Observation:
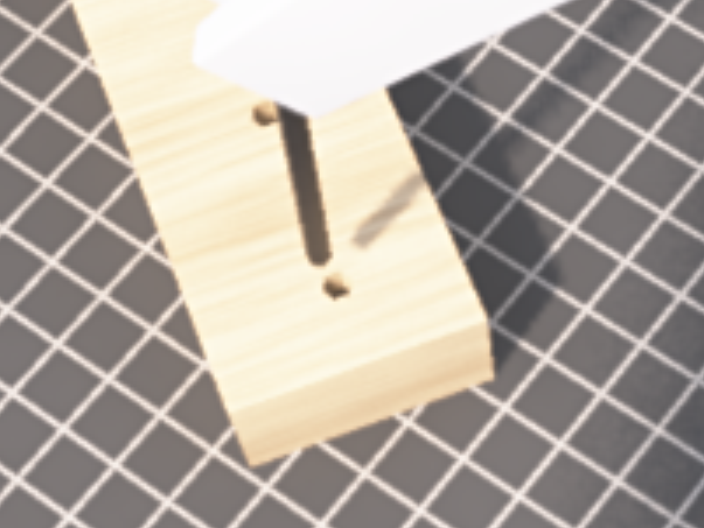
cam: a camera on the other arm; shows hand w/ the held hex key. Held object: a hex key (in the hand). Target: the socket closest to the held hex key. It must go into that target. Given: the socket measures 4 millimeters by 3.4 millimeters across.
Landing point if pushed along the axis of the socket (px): [326, 285]
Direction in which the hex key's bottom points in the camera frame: [-0.05, 0.19, 0.98]
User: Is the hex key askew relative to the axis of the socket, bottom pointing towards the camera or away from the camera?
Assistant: Away
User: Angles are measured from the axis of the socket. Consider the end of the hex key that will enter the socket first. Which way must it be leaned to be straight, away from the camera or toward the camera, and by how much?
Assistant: Toward the camera, 10°
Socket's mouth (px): [337, 285]
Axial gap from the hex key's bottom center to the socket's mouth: 6 mm
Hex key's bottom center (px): [319, 256]
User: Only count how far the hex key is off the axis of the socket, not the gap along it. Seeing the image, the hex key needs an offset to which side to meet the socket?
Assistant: The right
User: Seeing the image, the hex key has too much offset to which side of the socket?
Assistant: The left
